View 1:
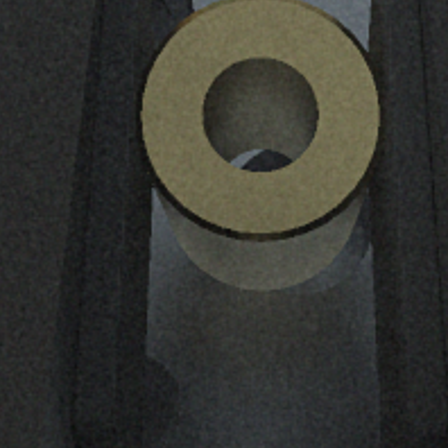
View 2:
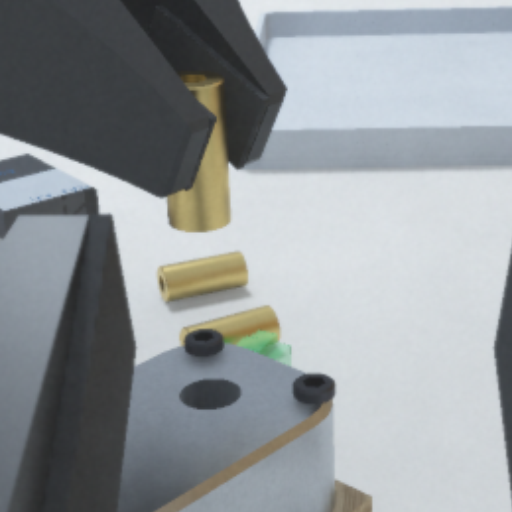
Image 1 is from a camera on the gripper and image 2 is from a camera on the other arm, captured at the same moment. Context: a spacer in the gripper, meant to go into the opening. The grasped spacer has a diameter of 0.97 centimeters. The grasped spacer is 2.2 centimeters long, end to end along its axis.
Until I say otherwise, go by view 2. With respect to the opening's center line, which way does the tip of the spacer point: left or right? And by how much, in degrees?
left, 1°

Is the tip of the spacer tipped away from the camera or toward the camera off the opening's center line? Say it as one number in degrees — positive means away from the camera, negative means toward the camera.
0

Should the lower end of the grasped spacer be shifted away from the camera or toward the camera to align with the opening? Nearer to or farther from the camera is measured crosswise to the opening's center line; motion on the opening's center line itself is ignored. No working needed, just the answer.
toward
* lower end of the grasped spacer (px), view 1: (262, 193)
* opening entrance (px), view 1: (298, 217)
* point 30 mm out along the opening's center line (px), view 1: (310, 148)
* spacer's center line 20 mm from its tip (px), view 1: (260, 124)
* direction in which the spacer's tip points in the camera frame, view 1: [0.00, 0.23, 0.97]
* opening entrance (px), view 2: (210, 393)
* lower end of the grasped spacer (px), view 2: (199, 220)
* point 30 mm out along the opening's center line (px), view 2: (198, 221)
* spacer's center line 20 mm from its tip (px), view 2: (192, 93)
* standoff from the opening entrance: 29 mm
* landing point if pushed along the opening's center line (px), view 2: (211, 384)
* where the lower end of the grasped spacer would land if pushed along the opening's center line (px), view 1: (262, 249)
